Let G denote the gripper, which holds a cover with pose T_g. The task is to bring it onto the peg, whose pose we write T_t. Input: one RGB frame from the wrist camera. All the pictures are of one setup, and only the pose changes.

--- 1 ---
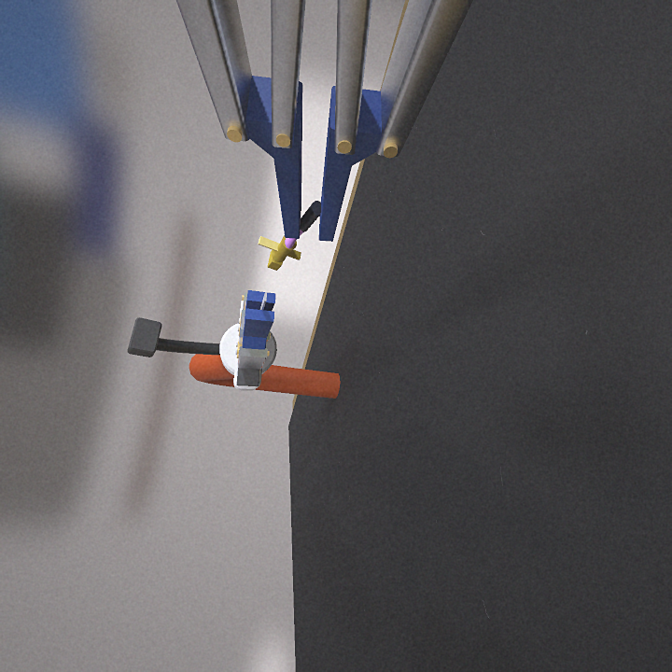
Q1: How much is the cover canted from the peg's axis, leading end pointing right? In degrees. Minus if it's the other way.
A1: -11
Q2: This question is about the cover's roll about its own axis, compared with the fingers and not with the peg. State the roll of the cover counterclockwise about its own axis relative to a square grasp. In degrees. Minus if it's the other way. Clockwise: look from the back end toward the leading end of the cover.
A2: -7
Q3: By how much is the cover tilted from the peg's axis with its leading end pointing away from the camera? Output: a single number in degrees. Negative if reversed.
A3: -4
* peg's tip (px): [265, 296]
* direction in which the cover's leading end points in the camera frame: [-0.47, 0.19, 0.86]

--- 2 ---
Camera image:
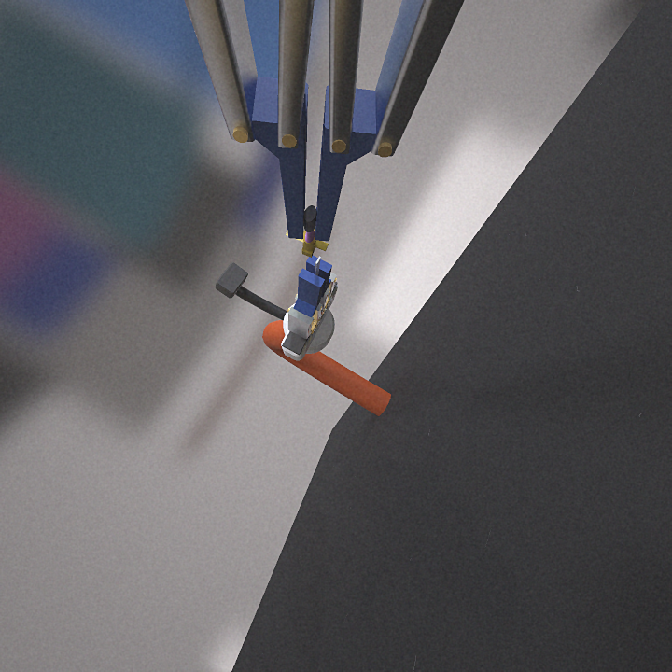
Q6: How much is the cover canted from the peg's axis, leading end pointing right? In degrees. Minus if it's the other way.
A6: 0
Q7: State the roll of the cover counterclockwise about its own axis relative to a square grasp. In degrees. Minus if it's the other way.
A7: -18
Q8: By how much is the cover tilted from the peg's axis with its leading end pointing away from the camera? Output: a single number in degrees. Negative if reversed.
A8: 12
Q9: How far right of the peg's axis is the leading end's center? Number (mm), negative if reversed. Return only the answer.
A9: -6.4
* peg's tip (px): [318, 259]
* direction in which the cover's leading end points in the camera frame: [-0.07, -0.02, 1.00]

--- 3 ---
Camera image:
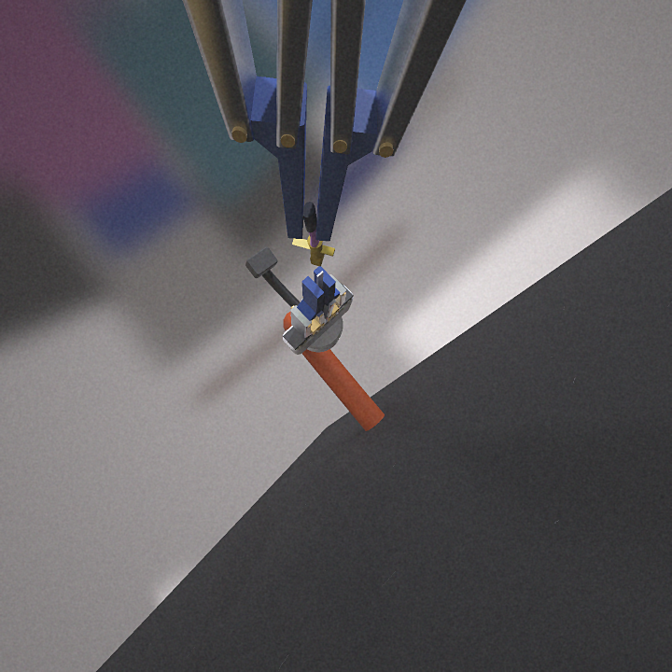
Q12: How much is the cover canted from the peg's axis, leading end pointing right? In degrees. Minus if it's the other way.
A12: 4
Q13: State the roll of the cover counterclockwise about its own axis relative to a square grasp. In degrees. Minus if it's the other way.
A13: -14
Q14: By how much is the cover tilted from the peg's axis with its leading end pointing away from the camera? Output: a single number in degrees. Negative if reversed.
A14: 3
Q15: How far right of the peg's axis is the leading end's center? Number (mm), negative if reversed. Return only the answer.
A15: -1.2
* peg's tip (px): [320, 273]
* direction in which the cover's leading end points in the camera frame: [0.03, 0.11, 0.99]
